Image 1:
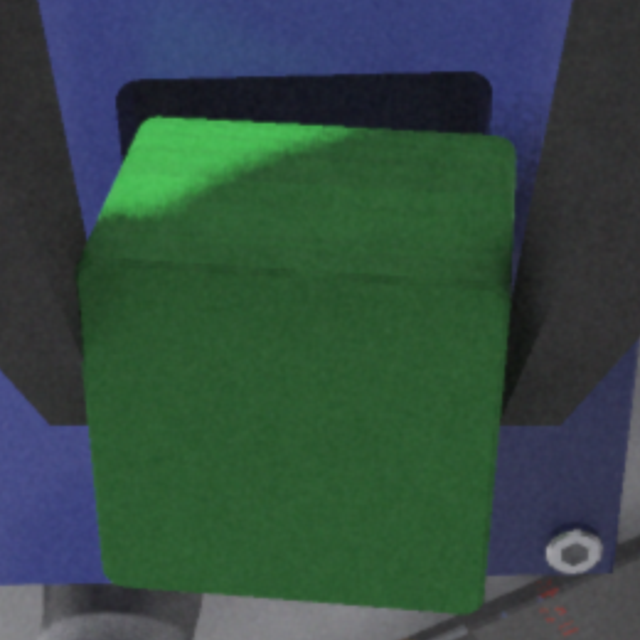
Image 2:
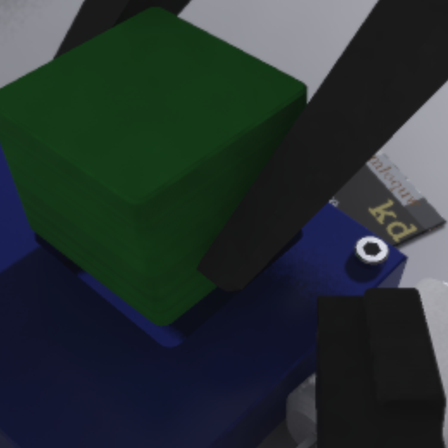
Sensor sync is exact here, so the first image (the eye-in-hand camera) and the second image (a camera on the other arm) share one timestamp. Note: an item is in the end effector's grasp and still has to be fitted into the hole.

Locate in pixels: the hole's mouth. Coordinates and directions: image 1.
(308, 242)
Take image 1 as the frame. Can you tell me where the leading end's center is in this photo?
(324, 288)
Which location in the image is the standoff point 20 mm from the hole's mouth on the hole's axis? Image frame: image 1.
(308, 344)
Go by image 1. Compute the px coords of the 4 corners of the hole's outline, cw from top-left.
(113, 80), (493, 70), (479, 385), (146, 392)
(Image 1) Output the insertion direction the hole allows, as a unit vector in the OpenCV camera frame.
[0.00, -0.61, 0.79]
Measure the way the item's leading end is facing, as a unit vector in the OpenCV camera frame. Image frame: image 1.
[0.12, -0.60, 0.79]
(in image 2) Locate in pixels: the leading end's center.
(169, 220)
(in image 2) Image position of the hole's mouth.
(170, 234)
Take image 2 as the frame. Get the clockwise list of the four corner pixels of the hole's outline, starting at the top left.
(27, 234), (171, 136), (308, 233), (170, 352)
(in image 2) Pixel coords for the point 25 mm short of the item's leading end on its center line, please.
(150, 109)
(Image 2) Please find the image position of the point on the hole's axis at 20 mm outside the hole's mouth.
(166, 160)
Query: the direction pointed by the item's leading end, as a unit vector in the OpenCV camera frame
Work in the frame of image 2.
[0.00, 0.63, 0.77]
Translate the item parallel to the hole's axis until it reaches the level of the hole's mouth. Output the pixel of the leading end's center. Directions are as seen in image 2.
(170, 243)
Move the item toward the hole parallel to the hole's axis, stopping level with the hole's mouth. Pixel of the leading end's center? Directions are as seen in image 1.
(323, 256)
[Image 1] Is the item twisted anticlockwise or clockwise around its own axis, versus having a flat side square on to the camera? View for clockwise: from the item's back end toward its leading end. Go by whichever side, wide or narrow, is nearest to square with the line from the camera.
anticlockwise
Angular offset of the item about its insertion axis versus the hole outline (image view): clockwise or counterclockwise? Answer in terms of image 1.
clockwise
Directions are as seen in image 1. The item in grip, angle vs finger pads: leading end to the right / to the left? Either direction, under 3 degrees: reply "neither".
right
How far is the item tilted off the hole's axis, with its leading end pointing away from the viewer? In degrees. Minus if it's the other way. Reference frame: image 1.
0
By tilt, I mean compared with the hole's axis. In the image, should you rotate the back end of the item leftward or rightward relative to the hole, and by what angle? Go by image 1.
Rightward, 7°
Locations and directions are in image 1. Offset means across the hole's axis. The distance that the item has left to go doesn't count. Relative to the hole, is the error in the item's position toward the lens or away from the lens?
Away from the lens
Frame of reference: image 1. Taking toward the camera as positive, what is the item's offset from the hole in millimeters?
-1.7 mm
